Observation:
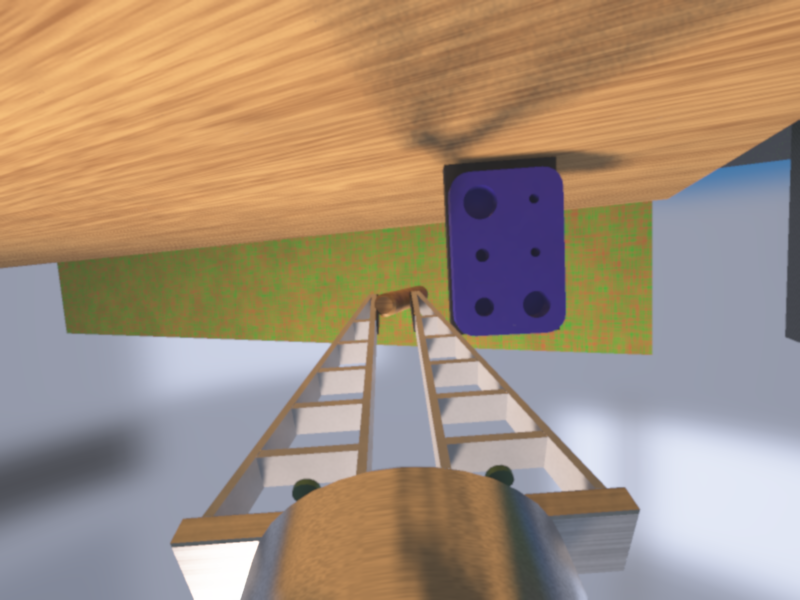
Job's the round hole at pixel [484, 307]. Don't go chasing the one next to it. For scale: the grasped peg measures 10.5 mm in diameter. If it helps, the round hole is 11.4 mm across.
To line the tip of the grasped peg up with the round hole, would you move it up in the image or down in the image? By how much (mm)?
down, 7 mm
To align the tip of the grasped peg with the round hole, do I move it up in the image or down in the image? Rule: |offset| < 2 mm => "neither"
down
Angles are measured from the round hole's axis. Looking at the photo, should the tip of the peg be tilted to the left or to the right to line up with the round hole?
To the left.
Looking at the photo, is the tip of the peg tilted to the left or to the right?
To the right.
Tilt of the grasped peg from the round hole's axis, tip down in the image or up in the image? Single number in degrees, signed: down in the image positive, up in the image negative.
-1
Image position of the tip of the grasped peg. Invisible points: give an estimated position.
[420, 294]
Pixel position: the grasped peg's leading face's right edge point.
[426, 294]
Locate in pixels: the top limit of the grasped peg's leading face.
[420, 287]
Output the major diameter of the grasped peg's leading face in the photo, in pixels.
14 px
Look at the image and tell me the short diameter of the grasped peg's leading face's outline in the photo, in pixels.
13 px
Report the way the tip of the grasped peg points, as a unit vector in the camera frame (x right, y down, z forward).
[0.32, -0.10, 0.94]
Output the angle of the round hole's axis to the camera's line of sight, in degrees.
11 degrees
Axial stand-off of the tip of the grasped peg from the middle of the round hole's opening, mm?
Can't tell exactly when looking along the axis: roughly 0 to 17 mm. A look from the side would settle it.
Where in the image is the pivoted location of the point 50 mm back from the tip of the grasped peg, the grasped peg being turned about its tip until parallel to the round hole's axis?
[420, 302]
